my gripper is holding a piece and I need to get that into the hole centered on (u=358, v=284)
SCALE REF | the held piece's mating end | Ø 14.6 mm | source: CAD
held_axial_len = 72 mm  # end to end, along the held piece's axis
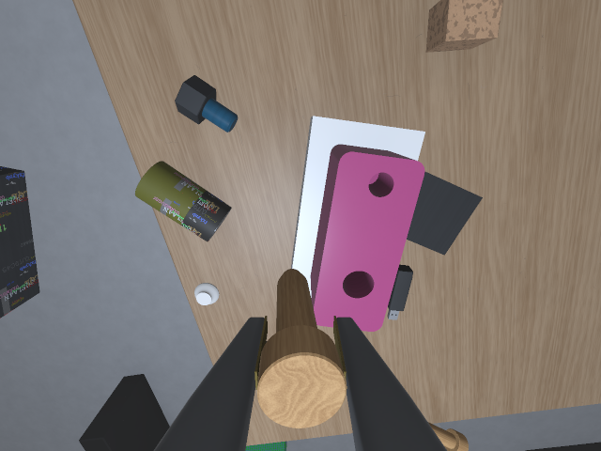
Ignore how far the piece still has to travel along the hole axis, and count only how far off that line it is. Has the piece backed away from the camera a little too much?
No

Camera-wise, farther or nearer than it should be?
Nearer

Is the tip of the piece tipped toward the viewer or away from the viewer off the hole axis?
Away

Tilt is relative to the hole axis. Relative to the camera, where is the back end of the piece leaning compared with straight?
Toward the camera

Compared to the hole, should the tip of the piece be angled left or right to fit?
Right.

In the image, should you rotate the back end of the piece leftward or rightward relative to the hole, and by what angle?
Leftward, 5°

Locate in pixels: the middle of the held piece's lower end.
(291, 278)

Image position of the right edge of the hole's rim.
(374, 282)

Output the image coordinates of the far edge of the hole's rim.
(359, 298)

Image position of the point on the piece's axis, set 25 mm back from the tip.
(294, 302)

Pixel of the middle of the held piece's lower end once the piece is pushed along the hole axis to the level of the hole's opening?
(292, 277)

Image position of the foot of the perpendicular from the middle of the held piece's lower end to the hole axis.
(358, 285)

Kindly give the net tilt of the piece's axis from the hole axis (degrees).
8 degrees
